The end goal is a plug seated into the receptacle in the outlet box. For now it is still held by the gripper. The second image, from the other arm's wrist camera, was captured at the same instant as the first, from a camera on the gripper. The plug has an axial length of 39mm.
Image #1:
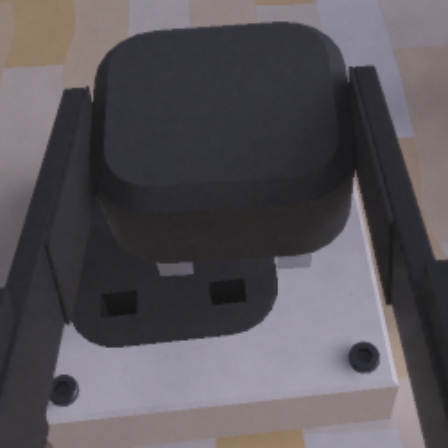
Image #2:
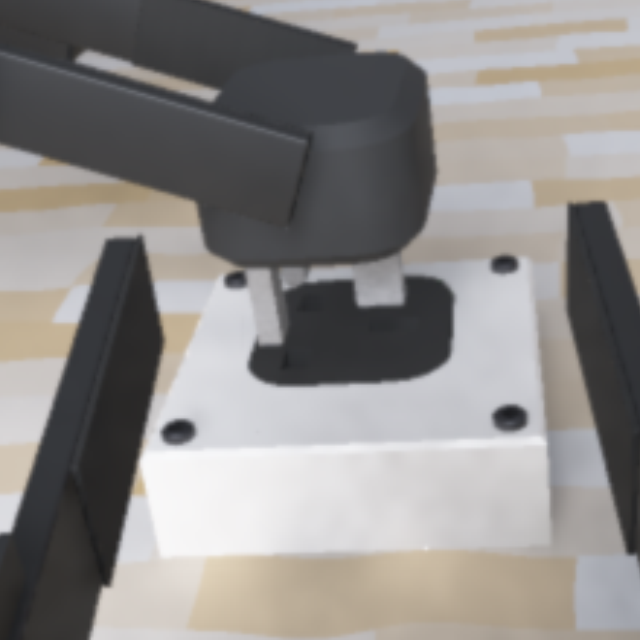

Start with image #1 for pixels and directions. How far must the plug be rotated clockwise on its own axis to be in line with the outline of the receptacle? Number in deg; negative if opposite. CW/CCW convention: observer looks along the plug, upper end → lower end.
-3

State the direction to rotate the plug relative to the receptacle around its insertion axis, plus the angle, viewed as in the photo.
counterclockwise, 3°

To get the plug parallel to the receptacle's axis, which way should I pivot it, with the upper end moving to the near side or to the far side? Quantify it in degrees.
1 degree to the far side

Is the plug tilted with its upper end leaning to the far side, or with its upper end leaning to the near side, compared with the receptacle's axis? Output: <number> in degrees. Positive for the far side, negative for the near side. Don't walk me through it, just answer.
-1
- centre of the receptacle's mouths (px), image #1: (170, 255)
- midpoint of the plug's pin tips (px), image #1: (233, 219)
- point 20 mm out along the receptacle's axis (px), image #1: (156, 206)
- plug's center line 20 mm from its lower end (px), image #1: (226, 164)
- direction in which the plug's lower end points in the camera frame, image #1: [0.07, 0.57, 0.82]
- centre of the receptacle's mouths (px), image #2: (354, 326)
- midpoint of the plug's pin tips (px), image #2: (339, 303)
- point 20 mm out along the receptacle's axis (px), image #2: (342, 229)
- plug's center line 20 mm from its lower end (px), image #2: (324, 198)
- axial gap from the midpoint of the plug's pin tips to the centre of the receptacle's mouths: 12.1 mm
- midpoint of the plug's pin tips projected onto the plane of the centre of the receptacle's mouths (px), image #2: (347, 363)
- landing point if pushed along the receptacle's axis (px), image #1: (237, 248)

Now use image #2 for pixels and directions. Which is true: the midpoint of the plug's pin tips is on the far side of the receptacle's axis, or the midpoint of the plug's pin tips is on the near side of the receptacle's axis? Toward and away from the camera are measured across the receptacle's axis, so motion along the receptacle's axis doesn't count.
near side

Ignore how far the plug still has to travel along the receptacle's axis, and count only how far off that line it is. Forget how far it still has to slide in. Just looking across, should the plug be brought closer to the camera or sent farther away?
farther away
